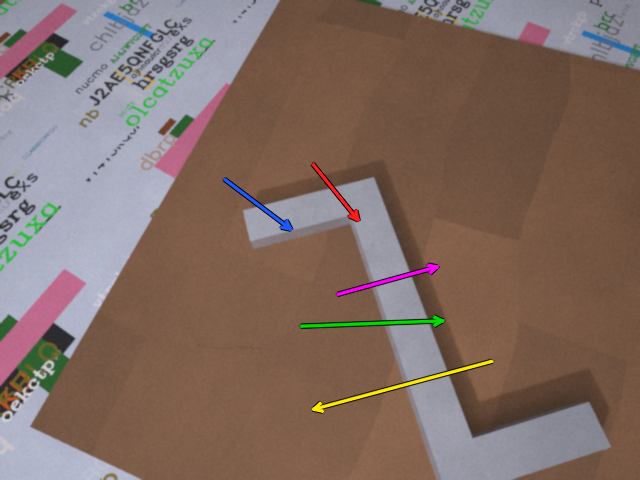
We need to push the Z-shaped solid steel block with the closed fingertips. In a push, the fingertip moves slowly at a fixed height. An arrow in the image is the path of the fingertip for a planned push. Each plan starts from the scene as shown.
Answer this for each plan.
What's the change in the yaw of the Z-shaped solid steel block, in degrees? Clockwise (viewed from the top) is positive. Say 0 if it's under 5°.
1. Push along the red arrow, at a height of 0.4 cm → 0
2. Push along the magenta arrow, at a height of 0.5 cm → 23
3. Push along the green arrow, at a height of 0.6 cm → 0
